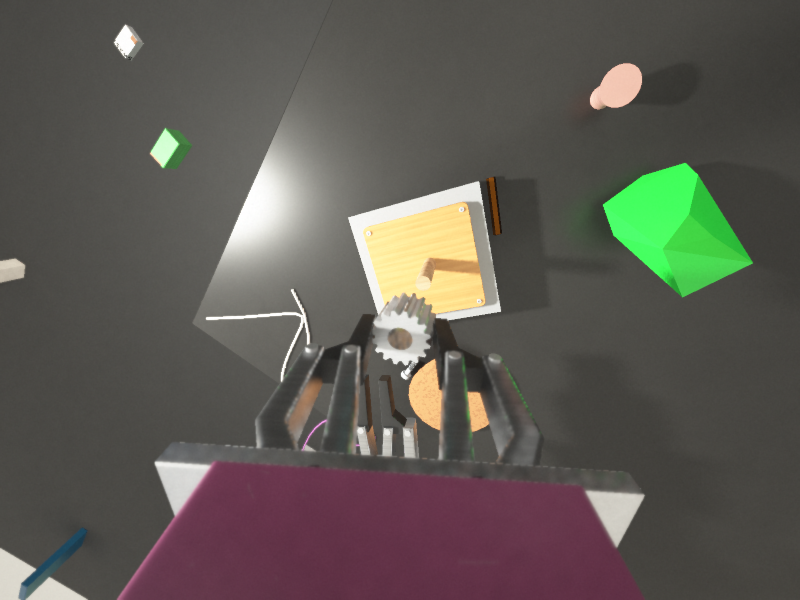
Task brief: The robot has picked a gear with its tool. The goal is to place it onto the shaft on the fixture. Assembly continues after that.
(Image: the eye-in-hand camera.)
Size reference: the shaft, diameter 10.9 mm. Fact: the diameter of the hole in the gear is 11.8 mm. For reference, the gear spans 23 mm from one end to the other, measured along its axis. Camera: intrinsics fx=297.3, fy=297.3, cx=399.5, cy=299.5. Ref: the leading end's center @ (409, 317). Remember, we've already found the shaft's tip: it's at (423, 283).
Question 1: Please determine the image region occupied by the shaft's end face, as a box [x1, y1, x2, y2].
[415, 276, 430, 290]
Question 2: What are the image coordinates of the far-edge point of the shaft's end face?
(420, 290)
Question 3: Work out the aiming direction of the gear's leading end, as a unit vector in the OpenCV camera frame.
[0.22, -0.38, 0.90]
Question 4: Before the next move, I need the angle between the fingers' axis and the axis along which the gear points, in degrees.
11 degrees
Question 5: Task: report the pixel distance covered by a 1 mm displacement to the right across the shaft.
1.4
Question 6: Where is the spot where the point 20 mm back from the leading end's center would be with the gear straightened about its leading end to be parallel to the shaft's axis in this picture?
(402, 335)
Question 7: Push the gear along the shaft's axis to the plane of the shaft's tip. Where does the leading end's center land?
(422, 282)
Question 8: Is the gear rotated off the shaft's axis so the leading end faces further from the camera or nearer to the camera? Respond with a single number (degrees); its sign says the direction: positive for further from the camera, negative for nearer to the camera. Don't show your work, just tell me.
-2
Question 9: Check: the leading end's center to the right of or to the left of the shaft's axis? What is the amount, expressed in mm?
Left, 1 mm
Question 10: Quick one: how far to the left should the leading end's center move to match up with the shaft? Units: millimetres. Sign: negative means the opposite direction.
-1
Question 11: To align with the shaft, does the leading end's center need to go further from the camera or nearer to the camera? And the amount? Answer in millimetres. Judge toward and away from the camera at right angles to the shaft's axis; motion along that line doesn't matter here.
0 mm
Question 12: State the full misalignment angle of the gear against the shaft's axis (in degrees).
3 degrees
